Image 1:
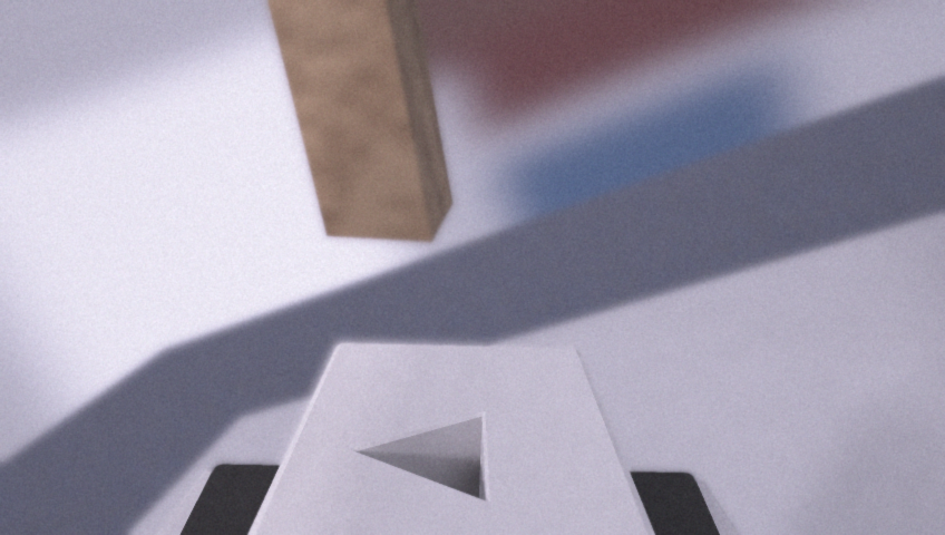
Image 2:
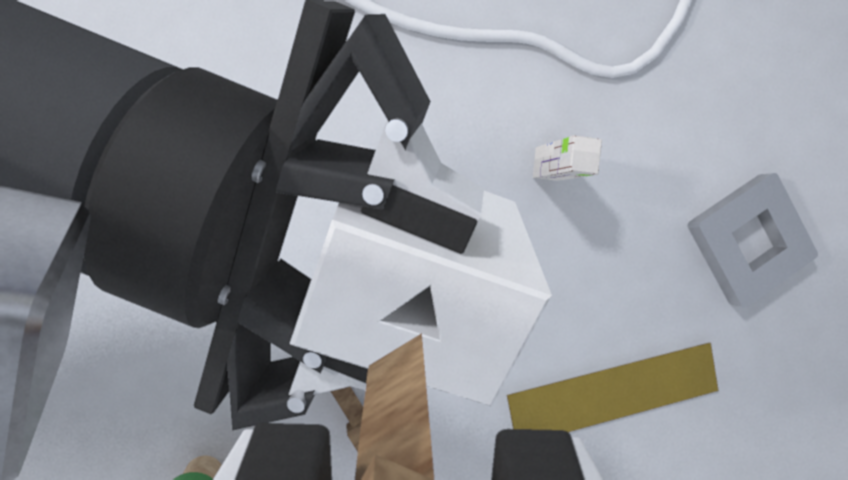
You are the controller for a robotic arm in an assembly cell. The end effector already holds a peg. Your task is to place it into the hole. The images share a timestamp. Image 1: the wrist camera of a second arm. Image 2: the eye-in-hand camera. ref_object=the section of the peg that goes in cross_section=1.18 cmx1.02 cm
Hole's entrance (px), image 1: (440, 450)
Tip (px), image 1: (404, 226)
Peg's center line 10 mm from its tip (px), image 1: (378, 103)
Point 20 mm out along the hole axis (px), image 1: (444, 253)
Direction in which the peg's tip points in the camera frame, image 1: [0.17, 0.93, 0.32]
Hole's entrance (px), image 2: (416, 316)
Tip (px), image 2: (405, 363)
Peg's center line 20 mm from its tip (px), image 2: (405, 420)
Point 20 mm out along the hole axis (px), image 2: (415, 371)
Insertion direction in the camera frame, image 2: [0.00, -0.41, 0.91]
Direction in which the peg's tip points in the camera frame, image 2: [-0.04, -0.23, 0.97]
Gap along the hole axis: 23 mm
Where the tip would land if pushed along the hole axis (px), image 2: (408, 300)
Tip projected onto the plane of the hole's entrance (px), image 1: (404, 469)

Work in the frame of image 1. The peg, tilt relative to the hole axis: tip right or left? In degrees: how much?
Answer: Right, 11 degrees

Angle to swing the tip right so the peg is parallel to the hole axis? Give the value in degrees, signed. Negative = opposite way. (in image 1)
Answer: -11

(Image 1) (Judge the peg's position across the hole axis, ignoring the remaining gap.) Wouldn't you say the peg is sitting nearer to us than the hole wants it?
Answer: Yes

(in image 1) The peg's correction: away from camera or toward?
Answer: Away from the camera.

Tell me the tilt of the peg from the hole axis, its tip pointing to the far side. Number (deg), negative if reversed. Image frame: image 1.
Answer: +1

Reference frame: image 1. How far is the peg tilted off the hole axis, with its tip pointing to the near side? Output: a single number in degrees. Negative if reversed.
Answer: -1

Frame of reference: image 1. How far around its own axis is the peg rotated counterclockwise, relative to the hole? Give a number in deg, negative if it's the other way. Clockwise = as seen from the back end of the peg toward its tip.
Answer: -7

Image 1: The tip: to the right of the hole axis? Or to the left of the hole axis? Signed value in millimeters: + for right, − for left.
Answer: -3

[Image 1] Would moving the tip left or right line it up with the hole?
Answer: Right
